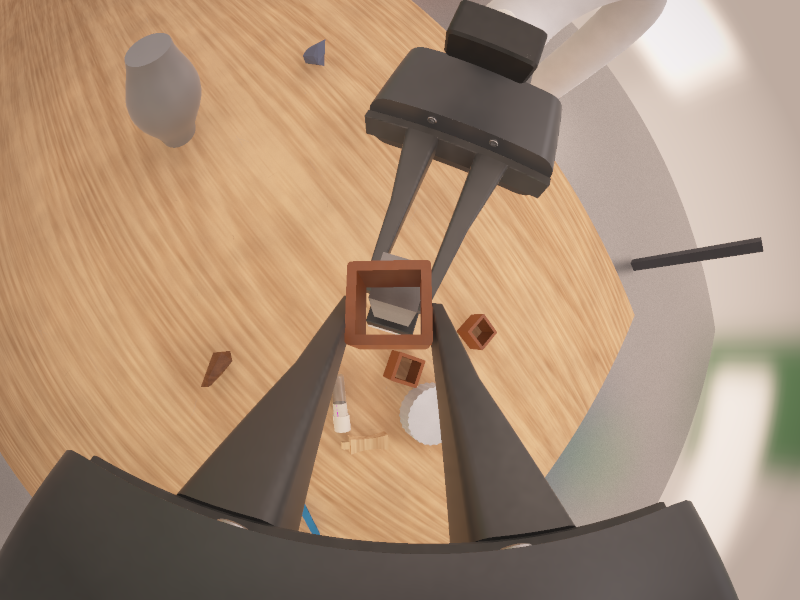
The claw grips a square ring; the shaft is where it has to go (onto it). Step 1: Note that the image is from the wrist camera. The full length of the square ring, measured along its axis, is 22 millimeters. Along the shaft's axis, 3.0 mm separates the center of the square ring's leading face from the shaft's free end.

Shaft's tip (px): (399, 281)
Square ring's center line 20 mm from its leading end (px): (388, 302)
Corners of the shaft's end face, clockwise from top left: (383, 251), (430, 265), (416, 312), (368, 297)
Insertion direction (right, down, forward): [-0.04, 0.19, 0.98]
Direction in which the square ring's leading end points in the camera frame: [0.05, 0.22, 0.98]
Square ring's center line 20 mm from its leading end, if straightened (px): (394, 304)
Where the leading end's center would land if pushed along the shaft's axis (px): (393, 314)
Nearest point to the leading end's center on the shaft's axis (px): (400, 279)

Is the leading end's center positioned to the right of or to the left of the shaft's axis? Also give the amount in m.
Left, 0.0026 m

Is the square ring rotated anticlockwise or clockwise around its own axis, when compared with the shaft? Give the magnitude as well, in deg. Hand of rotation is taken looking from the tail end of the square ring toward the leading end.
Anticlockwise, 17°

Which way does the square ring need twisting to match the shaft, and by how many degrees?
Clockwise, 17°

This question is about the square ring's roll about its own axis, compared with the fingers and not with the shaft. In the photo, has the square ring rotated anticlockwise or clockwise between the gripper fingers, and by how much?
It has rotated 5° anticlockwise between the fingers.

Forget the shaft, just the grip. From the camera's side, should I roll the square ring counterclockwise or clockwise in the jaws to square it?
clockwise

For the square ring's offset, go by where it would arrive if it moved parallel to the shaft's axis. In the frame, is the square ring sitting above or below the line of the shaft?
Below

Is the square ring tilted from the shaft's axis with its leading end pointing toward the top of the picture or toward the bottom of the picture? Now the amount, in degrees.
Down, 2°

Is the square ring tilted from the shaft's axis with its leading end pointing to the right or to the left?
Right
